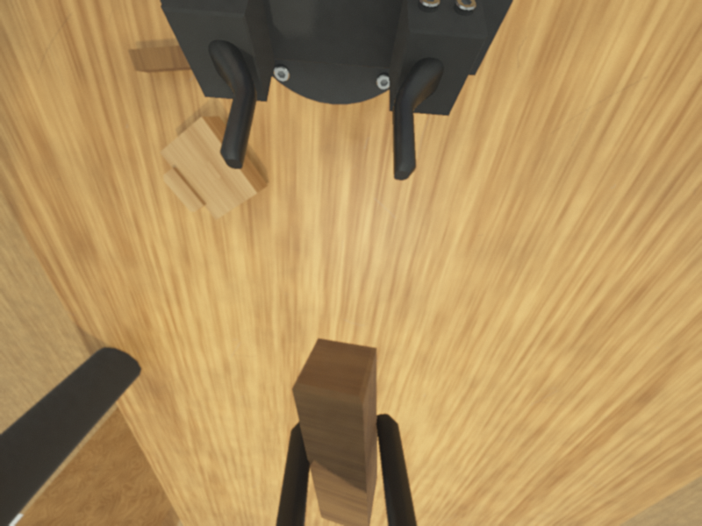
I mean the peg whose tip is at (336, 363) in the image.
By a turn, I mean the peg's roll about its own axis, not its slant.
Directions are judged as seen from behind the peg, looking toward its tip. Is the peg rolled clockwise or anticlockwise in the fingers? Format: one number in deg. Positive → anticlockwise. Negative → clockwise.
17
